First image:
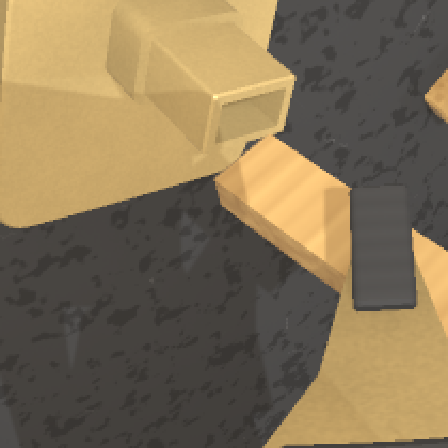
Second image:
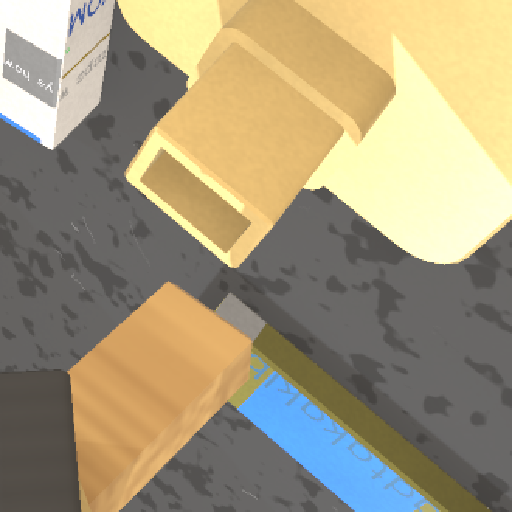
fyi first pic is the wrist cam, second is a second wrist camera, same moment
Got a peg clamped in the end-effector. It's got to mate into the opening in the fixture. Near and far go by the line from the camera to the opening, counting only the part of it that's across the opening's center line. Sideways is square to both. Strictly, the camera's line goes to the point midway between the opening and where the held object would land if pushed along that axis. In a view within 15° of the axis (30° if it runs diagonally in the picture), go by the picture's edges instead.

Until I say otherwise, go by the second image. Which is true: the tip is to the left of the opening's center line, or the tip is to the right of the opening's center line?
right
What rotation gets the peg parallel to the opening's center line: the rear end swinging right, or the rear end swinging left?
right
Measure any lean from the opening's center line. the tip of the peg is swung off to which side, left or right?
right
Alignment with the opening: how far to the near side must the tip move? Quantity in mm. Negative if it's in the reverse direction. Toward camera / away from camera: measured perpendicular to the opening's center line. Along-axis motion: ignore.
+1
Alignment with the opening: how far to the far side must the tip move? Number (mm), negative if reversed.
-1
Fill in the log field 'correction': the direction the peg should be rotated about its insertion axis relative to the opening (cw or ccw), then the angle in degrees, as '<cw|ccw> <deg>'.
cw 22
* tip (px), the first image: [241, 166]
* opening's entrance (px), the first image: [250, 115]
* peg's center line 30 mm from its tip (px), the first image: [409, 283]
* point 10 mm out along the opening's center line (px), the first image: [291, 152]
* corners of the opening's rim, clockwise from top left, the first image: [222, 104], [286, 87], [277, 125], [214, 144]
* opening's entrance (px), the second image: [193, 200]
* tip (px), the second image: [212, 325]
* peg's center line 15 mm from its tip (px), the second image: [114, 419]
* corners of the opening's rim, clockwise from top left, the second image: [161, 146], [252, 222], [226, 253], [139, 180]
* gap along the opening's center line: 10 mm
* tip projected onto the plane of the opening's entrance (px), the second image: [260, 260]
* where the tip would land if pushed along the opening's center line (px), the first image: [201, 126]
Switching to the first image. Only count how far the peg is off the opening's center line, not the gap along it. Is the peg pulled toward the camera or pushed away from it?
pulled
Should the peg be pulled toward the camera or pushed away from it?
pushed
